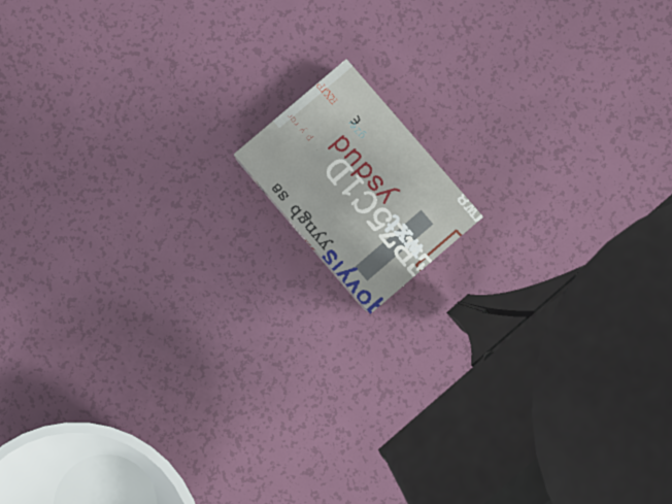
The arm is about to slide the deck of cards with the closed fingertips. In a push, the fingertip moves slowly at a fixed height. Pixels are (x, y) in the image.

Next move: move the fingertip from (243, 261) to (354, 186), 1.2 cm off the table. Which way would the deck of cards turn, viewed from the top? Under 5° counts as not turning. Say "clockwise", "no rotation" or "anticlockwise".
no rotation
